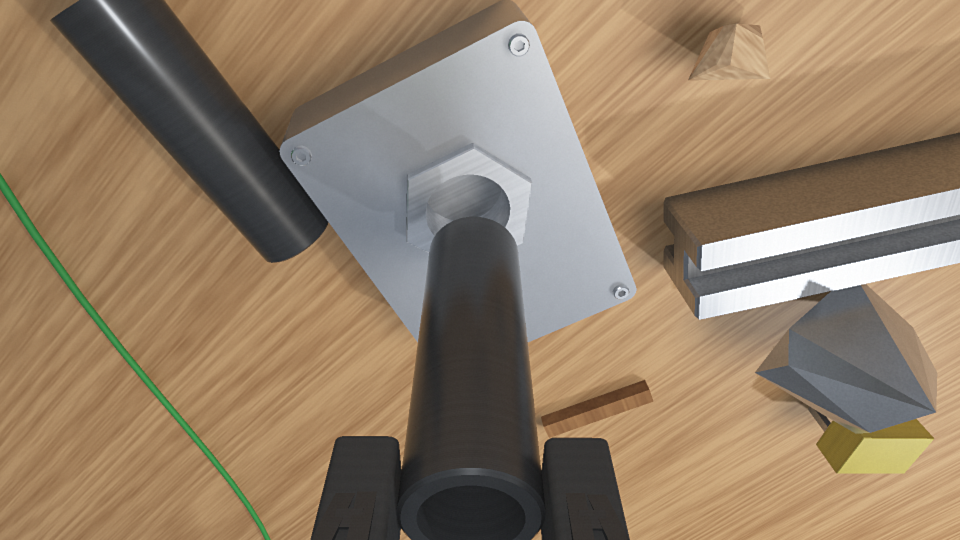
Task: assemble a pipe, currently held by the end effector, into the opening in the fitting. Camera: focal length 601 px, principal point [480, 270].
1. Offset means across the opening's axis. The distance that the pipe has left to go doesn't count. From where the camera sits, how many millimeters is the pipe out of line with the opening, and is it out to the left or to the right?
0.9 mm, to the left

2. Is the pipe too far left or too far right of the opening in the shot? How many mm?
Left, 0.9 mm

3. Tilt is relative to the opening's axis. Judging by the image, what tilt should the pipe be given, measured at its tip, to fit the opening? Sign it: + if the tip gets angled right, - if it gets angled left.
-6.2°

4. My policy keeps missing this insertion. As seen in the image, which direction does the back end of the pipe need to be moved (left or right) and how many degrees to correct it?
Right, 6.2 degrees

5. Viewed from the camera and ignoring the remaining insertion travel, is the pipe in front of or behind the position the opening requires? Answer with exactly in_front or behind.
behind

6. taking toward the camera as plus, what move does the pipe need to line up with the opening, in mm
+5.0 mm

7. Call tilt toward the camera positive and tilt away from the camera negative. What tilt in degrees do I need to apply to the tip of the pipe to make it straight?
+2.7°

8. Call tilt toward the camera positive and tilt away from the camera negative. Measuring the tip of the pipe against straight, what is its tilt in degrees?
-2.7°

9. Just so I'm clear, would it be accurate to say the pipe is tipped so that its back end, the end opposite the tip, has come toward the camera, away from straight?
Yes
